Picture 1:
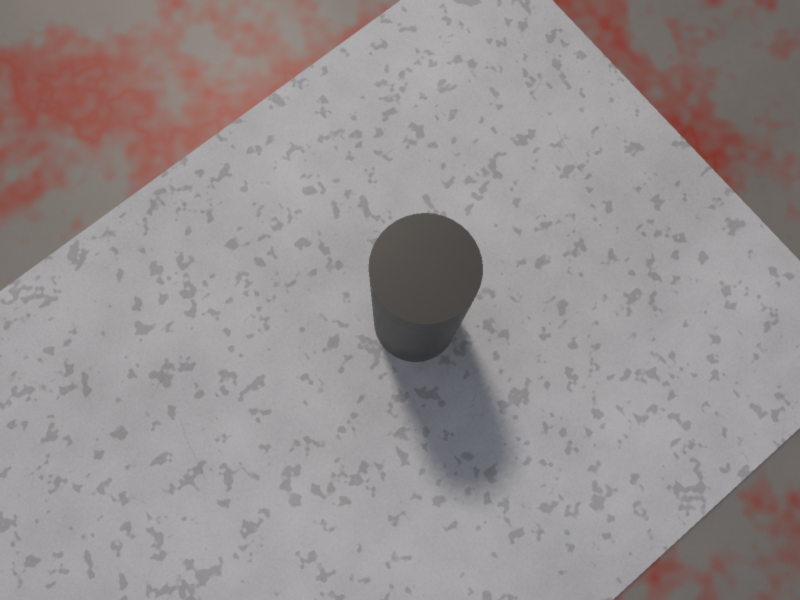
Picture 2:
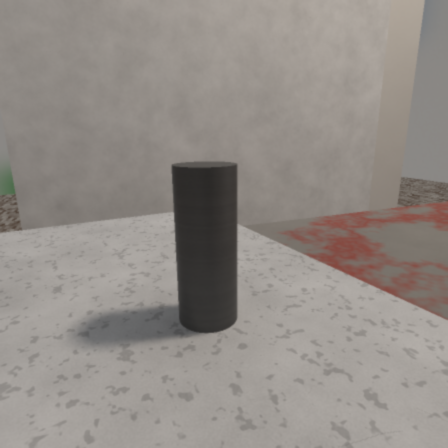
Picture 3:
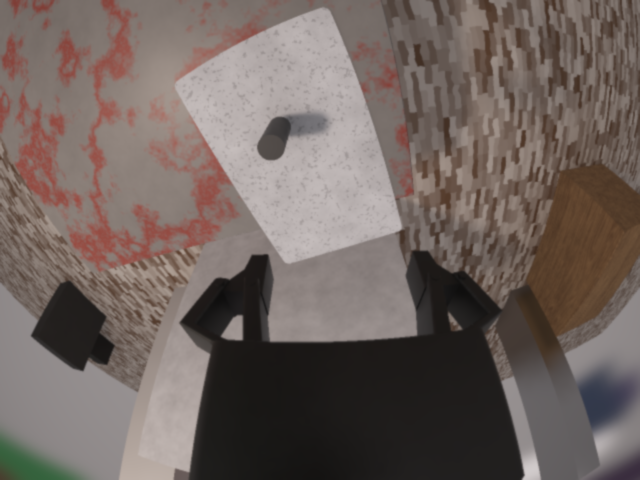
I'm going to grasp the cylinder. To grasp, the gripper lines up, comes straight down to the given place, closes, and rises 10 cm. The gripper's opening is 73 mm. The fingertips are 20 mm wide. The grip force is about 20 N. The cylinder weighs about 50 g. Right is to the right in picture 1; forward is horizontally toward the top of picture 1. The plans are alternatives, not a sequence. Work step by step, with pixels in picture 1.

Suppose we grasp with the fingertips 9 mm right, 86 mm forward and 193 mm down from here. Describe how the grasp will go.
Open fingertips: (480, 85) and (568, 308)
Their height above the table: 59 mm
Way in: clear.
Between the pads: nothing. They close 12 mm to the side of it.
Answer: The fingers miss it, and close on air.

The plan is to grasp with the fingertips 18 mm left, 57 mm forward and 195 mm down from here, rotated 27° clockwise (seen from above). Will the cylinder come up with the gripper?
Open fingertips: (411, 414) and (446, 170)
Their height above the table: 57 mm
Way in: clear.
The fingers overlap it by 21 mm from their tips.
Width at the pads: 29 mm
Once gripped, the pads press on it head-on.
Weight: about 50 g
Center of mass: (419, 298), 2 mm horizontally from the middle of where it's gripped
The pads can hold that.
Answer: Yes

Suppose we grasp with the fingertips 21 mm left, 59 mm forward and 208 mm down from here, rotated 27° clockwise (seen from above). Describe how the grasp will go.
Open fingertips: (399, 412) and (433, 183)
Their height above the table: 44 mm
Way in: clear.
The fingers overlap it by 34 mm from their tips.
Width at the pads: 31 mm
Once gripped, the pads press on it about 5° from head-on.
Weight: about 50 g
Center of mass: (419, 298), 1 mm horizontally from the middle of where it's gripped
The pads can hold that.
Answer: It's held firmly, and lifts cleanly.
